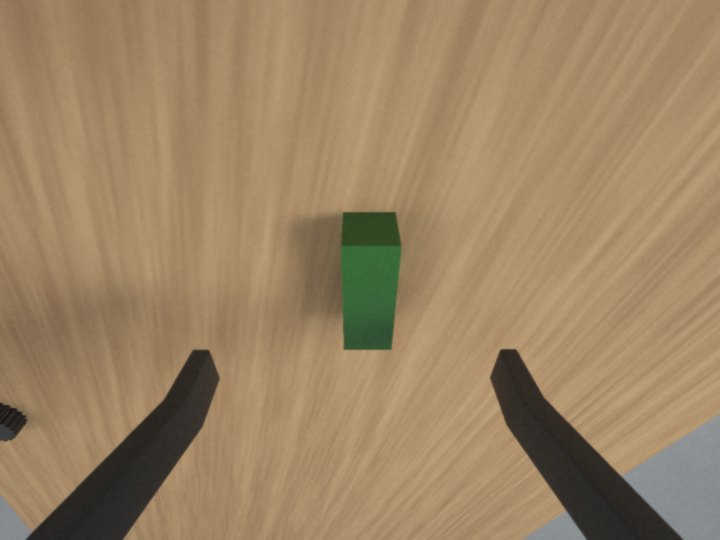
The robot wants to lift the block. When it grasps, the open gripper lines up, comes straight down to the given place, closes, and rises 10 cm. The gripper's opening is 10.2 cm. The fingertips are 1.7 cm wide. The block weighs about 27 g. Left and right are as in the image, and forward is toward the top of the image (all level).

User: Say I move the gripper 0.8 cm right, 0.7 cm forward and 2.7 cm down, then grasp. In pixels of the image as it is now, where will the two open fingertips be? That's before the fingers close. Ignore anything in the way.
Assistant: (250, 301) and (497, 301)

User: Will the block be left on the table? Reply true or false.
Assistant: false

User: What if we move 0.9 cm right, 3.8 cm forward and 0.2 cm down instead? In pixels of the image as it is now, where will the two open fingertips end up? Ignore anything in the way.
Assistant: (217, 280) and (549, 280)

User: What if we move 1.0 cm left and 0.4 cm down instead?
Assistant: (192, 355) and (465, 355)
